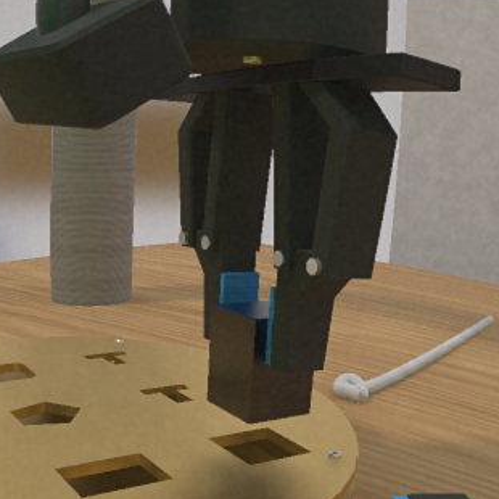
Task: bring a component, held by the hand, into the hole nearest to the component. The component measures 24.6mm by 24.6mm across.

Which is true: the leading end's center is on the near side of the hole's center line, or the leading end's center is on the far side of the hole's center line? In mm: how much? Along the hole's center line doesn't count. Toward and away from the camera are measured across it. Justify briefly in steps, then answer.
Leading end at (257, 408), hole at (259, 445)
Gap along the axis ≈ 12.5 mm
Pushed straight in, it lands at (254, 443)
Its miss has a component of 1.6 px to the far side
Scale that way ≈ 1.09 px/mm
Offset = 1.6 / 1.09 = 1.5 mm
Final answer: Far side, 1.5 mm

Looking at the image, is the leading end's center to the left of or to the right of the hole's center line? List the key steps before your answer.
Leading end at (257, 408), hole at (259, 445)
Gap along the axis ≈ 12.5 mm
Pushed straight in, it lands at (254, 443)
Its miss has a component of 4.6 px left
Scale that way ≈ 2.96 px/mm
Offset = 4.6 / 2.96 = 1.6 mm
Final answer: Left
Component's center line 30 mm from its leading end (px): (264, 320)
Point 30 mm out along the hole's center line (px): (266, 359)
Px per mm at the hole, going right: 3.0
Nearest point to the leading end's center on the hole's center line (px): (262, 410)
